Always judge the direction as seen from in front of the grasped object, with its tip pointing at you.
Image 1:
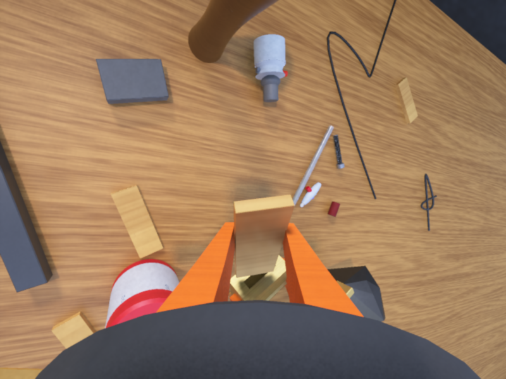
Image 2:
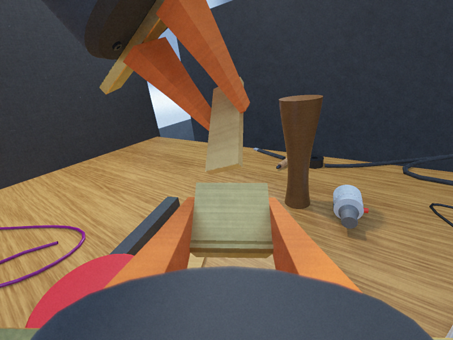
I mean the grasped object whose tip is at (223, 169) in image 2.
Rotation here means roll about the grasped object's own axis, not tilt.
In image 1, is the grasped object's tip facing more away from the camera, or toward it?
Away
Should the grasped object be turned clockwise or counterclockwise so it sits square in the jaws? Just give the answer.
Counterclockwise
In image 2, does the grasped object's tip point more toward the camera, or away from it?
Toward
